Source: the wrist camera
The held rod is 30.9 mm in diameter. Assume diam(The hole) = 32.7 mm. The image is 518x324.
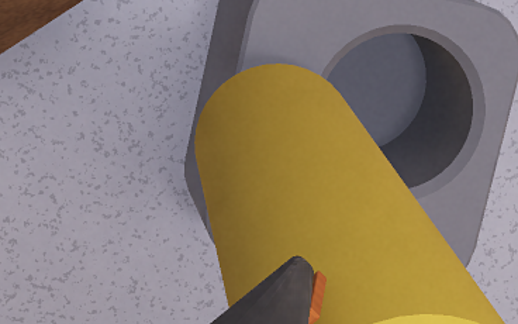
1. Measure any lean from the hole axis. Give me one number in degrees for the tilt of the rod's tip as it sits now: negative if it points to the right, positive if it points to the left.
-3.7°
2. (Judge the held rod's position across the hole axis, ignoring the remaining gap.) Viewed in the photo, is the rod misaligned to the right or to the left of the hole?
Left
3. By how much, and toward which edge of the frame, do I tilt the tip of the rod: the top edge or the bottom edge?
1.5° toward the bottom edge
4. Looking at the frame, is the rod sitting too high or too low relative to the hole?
Too low
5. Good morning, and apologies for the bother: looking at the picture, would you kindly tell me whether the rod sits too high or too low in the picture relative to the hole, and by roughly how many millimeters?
Too low, by 2 mm
